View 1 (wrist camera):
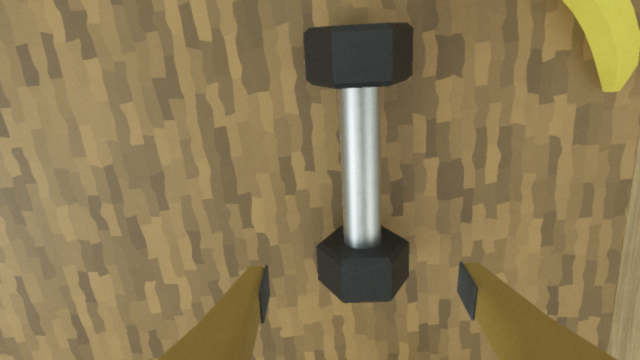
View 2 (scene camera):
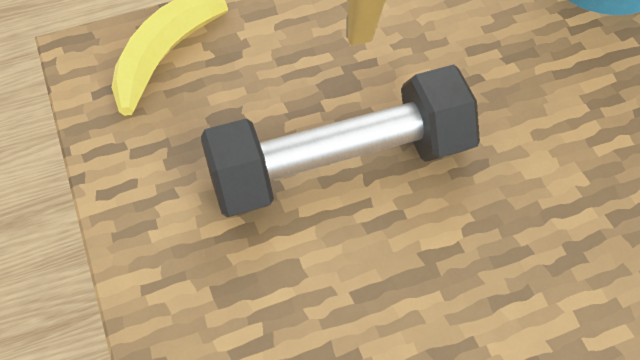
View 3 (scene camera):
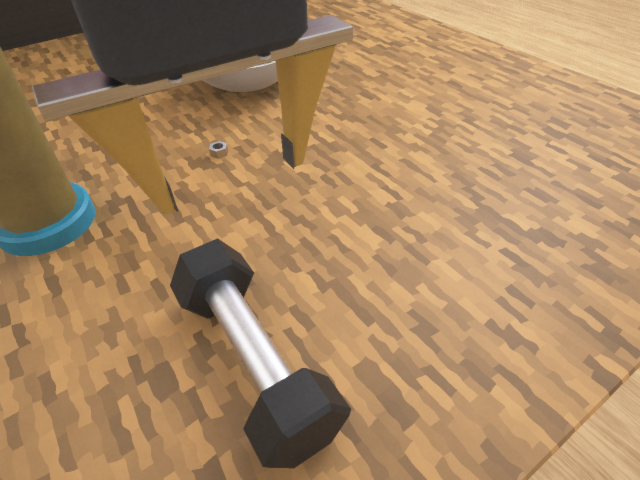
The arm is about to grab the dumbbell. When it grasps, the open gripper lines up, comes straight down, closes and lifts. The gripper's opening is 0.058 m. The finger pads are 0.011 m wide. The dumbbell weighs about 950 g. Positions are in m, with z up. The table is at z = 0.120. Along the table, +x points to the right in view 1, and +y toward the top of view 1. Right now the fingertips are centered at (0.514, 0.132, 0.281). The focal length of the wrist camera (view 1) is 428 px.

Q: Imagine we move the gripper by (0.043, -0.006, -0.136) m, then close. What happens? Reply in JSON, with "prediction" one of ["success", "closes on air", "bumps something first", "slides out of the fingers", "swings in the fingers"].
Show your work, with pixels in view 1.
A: Open fingertips: (366, 167) and (461, 165)
Their height above the table: 0.024 m
Way in: a finger hits the dumbbell at (362, 180).
Answer: {"prediction": "bumps something first"}

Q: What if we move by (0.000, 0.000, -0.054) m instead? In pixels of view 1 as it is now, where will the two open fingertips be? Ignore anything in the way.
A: (285, 210) and (420, 207)

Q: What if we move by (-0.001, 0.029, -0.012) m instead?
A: (267, 177) and (453, 173)

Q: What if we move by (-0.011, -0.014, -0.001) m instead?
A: (236, 313) and (417, 311)

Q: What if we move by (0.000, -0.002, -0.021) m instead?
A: (276, 252) and (440, 249)

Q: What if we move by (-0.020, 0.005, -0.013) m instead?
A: (215, 246) and (388, 242)

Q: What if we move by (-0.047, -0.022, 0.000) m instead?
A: (129, 336) and (306, 334)

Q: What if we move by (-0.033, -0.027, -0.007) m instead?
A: (178, 336) and (346, 334)

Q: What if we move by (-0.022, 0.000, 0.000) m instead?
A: (200, 279) and (387, 275)
